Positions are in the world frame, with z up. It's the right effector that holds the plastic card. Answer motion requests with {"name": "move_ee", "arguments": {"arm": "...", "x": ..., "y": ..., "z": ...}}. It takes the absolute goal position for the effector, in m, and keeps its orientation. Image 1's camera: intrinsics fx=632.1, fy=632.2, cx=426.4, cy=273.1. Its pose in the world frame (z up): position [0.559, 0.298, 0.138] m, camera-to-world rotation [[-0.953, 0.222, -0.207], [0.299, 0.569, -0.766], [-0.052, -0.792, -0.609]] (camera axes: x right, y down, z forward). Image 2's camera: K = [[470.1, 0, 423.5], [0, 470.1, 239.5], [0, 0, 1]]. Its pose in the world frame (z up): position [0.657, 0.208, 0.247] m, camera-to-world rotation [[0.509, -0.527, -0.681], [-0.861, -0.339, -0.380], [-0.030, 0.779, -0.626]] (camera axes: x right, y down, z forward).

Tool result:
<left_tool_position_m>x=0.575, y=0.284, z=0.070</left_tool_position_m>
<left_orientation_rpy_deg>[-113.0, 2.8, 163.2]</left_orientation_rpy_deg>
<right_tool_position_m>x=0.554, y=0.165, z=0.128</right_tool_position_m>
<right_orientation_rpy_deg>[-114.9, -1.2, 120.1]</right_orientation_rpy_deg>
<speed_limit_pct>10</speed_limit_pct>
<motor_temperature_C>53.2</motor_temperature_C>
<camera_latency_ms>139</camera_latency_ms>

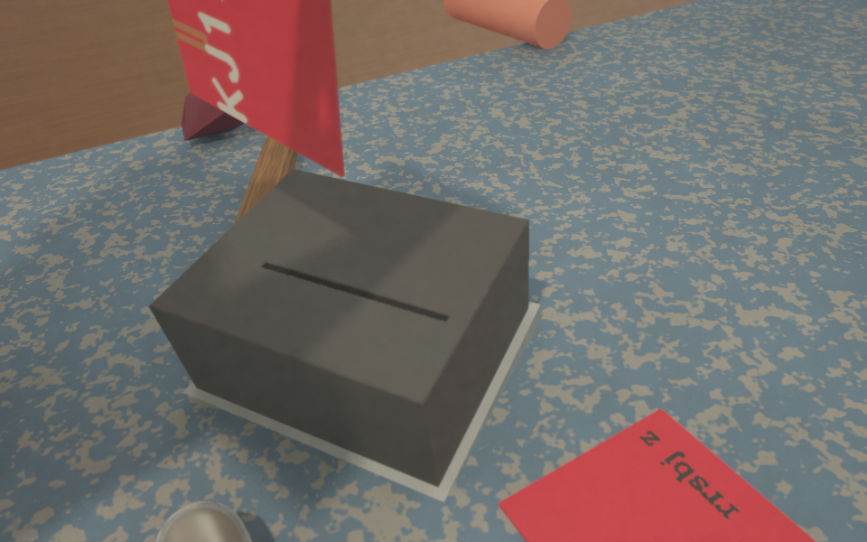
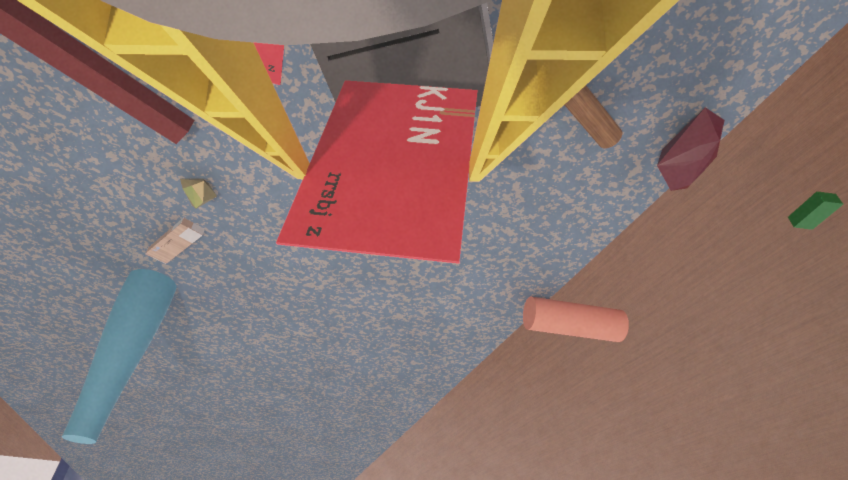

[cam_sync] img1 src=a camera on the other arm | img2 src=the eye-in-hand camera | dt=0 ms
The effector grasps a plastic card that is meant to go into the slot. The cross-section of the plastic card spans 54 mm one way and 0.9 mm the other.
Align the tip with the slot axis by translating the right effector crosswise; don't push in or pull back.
{"name": "move_ee", "arguments": {"arm": "right", "x": 0.545, "y": 0.179, "z": 0.128}}

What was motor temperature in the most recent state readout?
53.2 C

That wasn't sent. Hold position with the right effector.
{"name": "move_ee", "arguments": {"arm": "right", "x": 0.554, "y": 0.165, "z": 0.128}}
